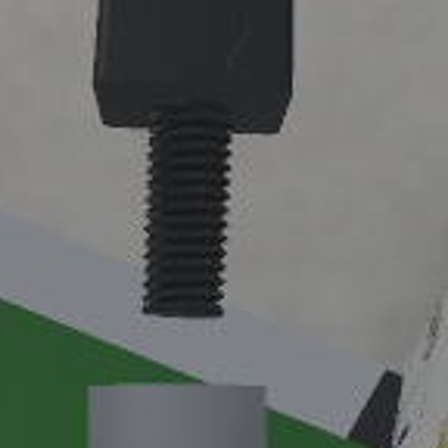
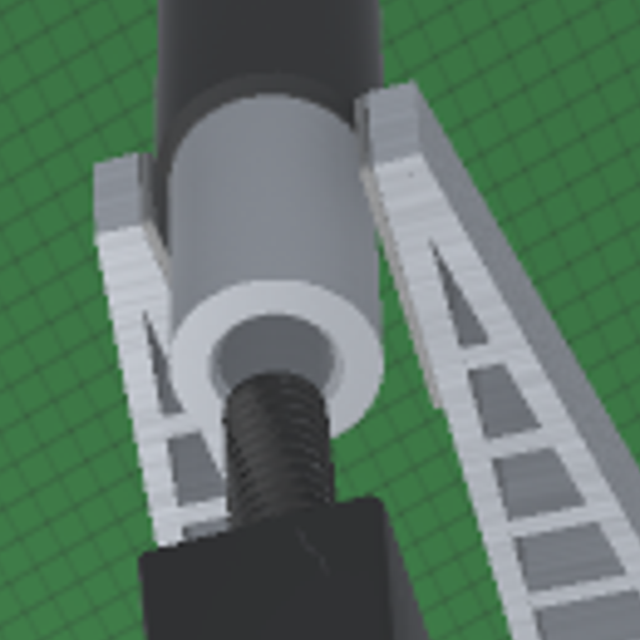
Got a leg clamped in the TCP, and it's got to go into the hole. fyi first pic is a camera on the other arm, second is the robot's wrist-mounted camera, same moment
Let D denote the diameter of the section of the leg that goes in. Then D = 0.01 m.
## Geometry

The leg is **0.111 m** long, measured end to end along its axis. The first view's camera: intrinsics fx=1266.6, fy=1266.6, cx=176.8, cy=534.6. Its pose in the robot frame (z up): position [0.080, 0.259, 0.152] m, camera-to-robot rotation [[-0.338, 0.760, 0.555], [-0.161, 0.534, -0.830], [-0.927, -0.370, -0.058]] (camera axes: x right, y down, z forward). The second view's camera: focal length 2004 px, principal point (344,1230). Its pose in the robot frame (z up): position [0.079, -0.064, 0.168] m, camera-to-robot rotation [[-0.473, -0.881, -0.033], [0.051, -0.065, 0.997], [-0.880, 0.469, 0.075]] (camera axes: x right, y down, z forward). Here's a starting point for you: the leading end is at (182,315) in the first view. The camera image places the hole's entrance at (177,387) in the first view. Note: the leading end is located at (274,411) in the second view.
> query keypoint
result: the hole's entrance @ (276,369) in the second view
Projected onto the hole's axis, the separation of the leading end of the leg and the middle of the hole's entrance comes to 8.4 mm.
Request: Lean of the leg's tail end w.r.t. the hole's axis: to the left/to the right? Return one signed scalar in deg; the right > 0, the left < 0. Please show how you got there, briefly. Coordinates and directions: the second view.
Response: Leading end at (274,411)
20 mm back along its center line: (288,580)
If it were straight, that would be at (278,582)
The difference has a component of 10.4 px to the right
At about 11.42 px/mm, that's 10.4 / 11.42 = 0.9 mm
Its tail end leans asin(0.9 / 20) = 3° that way, so its leading end points to the left
=> 3
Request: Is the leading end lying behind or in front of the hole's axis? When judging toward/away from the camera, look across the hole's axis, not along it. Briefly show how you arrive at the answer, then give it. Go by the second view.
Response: The second view: leading end at (274,411), hole at (276,369)
The first view: leading end at (182,315), hole at (177,387)
Let g be the gap along the axis, d the offset away from the second view's camera, and s the offset to the right in the second view
s ≈ -0.2 mm
In the second view it looks 3.5 mm out along the axis: 0.68 g + 0.73 d = 3.5
In the first view it looks 8.3 mm out along the axis: 1.0 g + 0.03 d + 0.01 s = 8.3
Solving: g = 8.4 mm, d = -3.0 mm
=> In front
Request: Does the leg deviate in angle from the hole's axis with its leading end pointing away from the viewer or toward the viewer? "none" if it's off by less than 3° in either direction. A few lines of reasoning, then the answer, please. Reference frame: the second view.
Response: If it were straight, the leg would be seen about 44° from end-on
It's seen about 44° from end-on
Its tail end leans 44 - 44 = 0°
=> none
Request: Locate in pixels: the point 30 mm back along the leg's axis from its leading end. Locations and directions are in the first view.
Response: (194,47)
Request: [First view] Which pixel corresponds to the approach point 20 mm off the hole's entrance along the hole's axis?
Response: (177,208)
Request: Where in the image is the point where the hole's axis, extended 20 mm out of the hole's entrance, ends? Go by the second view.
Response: (279,532)
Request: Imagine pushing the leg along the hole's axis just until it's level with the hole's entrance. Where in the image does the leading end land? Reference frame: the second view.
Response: (273,344)
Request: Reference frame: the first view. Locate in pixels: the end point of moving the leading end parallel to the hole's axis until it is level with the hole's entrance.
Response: (182,387)
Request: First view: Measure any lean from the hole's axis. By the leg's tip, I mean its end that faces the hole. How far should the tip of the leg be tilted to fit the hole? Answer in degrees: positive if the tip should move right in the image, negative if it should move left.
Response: +3°
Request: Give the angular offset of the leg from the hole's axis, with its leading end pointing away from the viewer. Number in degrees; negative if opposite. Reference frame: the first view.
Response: 0
